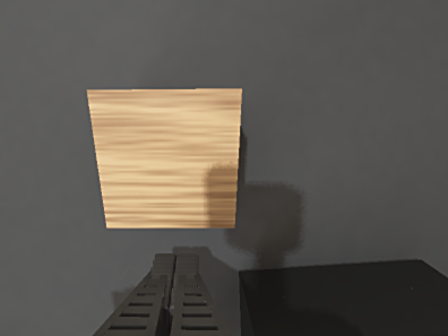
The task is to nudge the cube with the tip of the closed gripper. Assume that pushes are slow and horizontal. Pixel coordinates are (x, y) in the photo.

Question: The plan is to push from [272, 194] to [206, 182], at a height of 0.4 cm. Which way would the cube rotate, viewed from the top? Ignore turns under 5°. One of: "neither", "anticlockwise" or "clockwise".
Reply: clockwise

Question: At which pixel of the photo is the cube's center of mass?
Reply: [174, 152]

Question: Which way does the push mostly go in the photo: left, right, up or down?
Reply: left
